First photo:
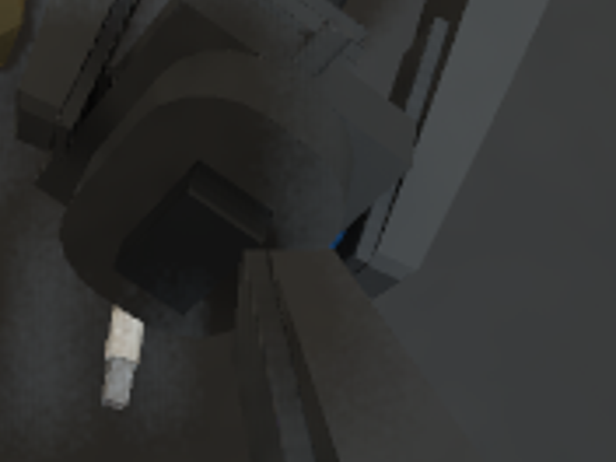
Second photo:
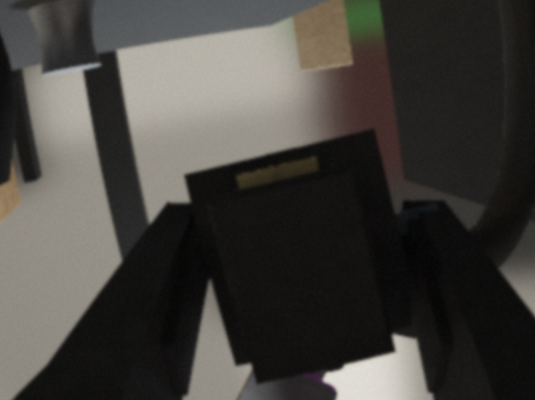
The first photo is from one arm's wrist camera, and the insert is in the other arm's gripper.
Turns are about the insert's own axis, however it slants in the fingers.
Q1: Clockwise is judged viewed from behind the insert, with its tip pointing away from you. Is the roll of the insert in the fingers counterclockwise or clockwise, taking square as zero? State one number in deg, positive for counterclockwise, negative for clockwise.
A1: 13.2
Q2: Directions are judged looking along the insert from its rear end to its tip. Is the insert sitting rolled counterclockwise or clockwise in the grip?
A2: Counterclockwise
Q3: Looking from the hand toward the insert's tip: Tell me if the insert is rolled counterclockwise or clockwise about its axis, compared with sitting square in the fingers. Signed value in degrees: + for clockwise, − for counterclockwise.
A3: -13.2
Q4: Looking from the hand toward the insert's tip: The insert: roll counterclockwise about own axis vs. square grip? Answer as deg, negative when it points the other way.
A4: 13.2
